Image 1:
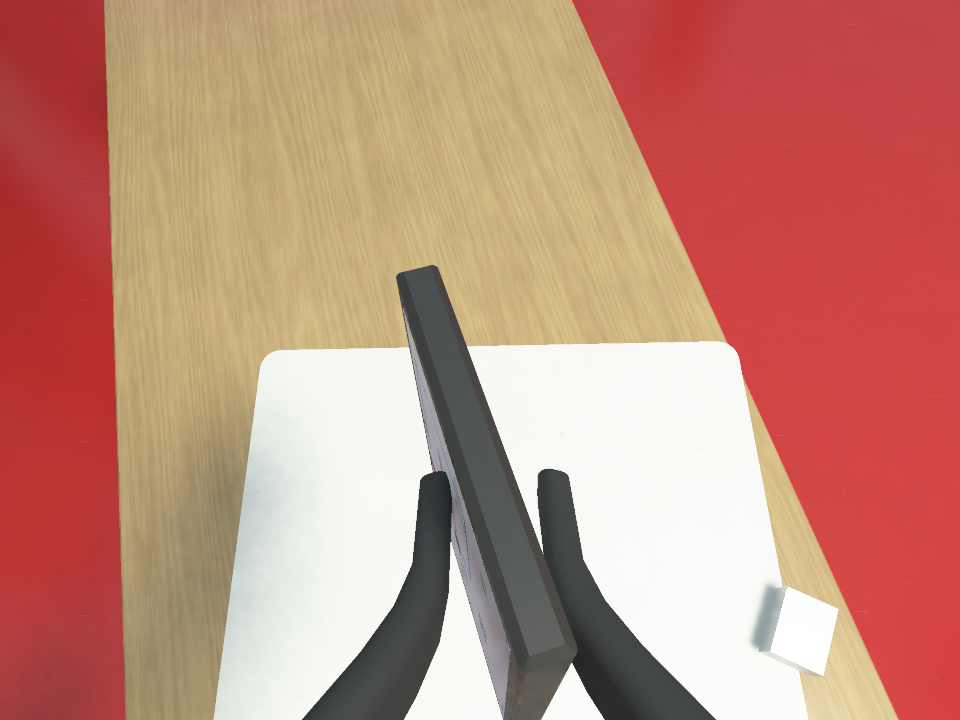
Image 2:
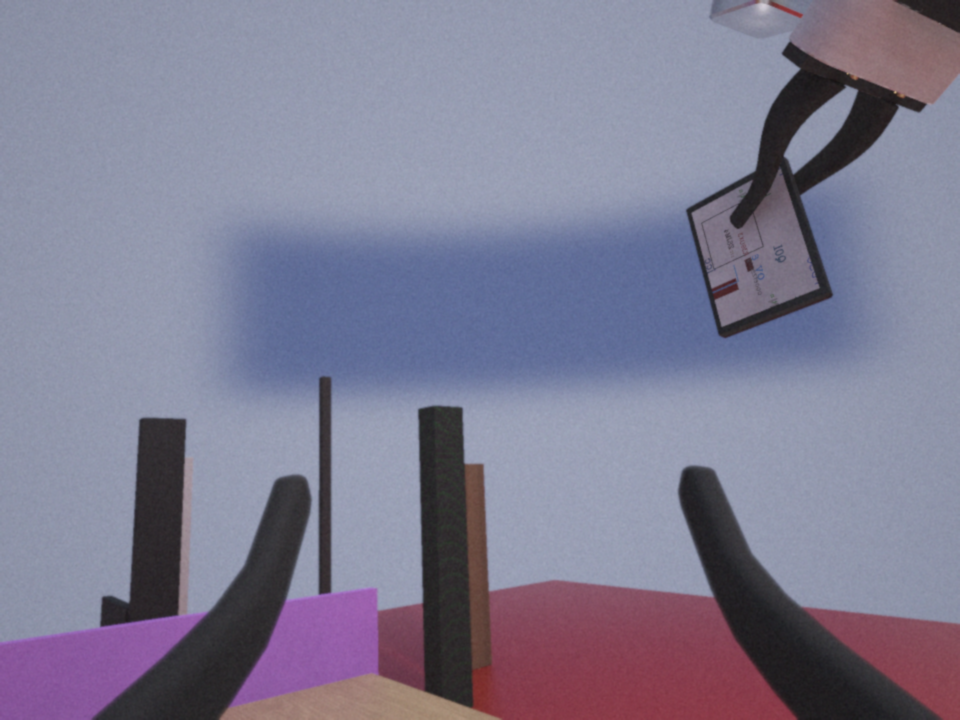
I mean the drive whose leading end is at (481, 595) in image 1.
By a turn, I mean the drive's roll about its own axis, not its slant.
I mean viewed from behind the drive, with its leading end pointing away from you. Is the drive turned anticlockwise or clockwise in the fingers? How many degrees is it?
anticlockwise, 16°
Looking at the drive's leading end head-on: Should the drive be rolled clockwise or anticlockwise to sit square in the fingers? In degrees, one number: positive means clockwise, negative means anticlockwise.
-16
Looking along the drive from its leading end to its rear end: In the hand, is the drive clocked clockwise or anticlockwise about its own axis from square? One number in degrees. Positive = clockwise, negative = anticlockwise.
+16
